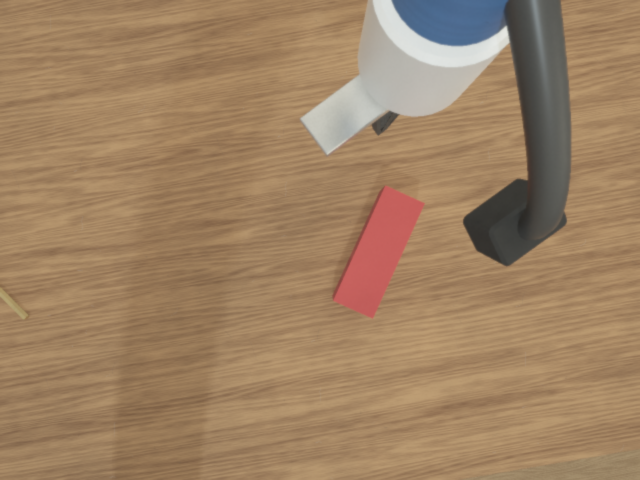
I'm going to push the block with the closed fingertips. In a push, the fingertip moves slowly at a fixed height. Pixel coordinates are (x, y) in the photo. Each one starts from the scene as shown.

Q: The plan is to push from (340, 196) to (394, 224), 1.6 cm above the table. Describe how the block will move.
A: It slides, and turns clockwise by about 25° (seen from above).

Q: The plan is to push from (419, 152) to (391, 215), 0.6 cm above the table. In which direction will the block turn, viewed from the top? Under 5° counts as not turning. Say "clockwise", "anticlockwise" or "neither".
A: neither

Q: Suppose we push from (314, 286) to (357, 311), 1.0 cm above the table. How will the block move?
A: It slides, and turns counterclockwise by about 25° (seen from above).

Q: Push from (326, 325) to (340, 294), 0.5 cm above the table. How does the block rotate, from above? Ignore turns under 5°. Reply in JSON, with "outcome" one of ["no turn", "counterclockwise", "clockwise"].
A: {"outcome": "no turn"}

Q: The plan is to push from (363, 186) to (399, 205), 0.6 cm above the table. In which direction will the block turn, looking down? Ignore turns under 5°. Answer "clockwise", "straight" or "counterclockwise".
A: clockwise

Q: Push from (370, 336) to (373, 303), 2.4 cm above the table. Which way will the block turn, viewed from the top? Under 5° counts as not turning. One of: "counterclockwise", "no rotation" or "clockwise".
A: no rotation

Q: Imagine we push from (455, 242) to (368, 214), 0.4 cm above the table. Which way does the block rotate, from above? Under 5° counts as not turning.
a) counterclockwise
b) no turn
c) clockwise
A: a

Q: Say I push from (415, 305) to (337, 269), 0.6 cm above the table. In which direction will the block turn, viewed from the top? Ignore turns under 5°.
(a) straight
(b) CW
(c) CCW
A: b

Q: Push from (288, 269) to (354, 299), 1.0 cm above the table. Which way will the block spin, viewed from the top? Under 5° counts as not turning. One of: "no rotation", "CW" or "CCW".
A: CCW

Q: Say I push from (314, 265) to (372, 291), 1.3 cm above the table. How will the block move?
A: It slides, and turns counterclockwise by about 30° (seen from above).
